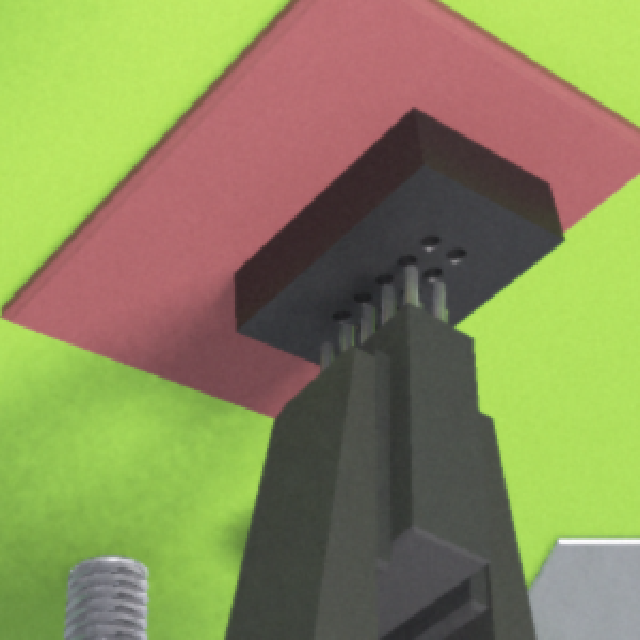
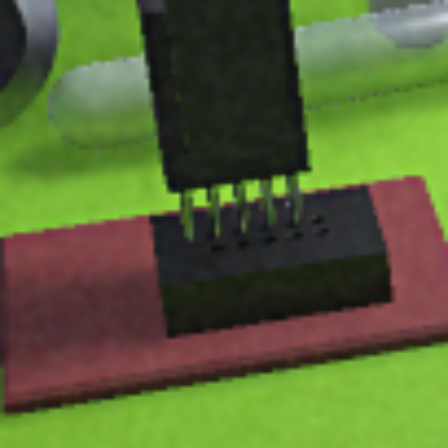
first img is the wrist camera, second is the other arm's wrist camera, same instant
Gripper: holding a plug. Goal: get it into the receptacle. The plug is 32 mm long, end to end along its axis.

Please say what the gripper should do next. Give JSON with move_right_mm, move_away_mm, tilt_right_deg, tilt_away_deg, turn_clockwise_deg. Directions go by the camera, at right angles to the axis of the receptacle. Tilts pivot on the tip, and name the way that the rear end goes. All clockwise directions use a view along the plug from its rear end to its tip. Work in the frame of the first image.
{"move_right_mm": 2.1, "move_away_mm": -1.9, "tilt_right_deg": 6, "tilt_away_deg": 6, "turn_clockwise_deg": 3}

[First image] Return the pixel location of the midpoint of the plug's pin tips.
(381, 316)

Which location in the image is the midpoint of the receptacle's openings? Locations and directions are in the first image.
(397, 287)

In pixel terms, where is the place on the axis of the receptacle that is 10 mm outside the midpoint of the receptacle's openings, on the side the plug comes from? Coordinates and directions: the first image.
(410, 367)

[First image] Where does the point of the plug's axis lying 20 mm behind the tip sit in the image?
(381, 480)

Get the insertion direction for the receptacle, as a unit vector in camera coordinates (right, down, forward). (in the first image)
[-0.11, -0.69, 0.71]

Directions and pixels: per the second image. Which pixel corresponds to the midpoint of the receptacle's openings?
(267, 233)

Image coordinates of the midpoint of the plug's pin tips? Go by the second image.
(244, 223)

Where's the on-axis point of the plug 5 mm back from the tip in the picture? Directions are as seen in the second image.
(239, 188)

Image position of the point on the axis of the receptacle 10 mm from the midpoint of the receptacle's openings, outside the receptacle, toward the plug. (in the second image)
(258, 168)

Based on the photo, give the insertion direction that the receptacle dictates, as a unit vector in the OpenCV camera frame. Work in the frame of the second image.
[0.01, 0.87, 0.50]

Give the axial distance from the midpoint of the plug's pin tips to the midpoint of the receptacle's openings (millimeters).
2.0

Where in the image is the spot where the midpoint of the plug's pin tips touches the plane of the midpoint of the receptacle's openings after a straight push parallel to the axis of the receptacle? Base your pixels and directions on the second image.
(245, 236)

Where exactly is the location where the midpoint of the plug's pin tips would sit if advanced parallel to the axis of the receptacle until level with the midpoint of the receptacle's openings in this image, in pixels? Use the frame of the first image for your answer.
(379, 301)
